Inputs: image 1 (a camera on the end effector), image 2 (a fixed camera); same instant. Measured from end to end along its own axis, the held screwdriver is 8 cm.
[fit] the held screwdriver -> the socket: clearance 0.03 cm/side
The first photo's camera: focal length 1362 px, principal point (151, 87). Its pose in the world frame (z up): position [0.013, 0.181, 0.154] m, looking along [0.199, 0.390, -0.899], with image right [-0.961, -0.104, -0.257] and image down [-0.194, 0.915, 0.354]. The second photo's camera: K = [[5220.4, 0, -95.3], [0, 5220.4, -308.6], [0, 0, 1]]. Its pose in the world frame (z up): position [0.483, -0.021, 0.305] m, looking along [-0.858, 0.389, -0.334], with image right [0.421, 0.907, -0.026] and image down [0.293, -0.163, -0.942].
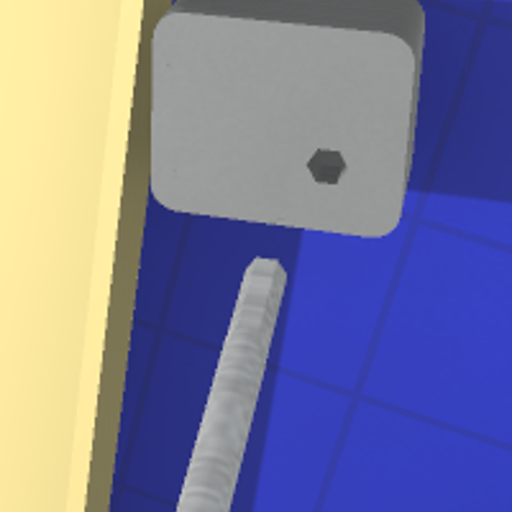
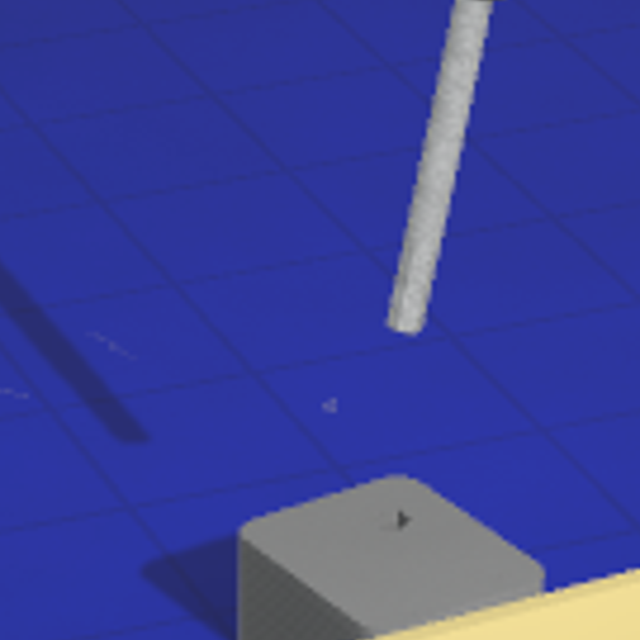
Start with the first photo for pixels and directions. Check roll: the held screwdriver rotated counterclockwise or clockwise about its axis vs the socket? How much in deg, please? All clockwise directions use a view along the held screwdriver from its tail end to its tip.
0 degrees

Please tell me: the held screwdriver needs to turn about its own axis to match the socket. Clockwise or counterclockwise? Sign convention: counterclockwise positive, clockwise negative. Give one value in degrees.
0
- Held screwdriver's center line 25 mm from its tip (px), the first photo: (211, 476)
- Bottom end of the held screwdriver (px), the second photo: (403, 328)
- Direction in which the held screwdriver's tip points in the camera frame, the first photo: [0.25, -0.57, 0.78]
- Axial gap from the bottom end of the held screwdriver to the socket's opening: 25 mm
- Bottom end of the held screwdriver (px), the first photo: (267, 270)

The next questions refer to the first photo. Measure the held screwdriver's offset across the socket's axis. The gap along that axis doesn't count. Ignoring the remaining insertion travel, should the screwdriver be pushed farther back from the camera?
No.

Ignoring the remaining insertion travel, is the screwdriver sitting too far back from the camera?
Yes.
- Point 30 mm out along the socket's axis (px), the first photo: (281, 298)
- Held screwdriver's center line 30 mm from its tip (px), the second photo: (457, 75)
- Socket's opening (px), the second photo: (390, 519)
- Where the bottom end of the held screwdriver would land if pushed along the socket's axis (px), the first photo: (307, 165)
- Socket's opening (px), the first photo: (327, 166)

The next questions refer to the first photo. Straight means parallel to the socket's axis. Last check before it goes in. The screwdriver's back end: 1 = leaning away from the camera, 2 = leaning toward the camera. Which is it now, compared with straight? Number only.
1

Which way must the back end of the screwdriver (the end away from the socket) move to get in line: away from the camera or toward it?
Toward it
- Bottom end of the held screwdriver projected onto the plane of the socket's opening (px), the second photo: (402, 527)
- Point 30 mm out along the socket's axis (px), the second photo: (392, 281)
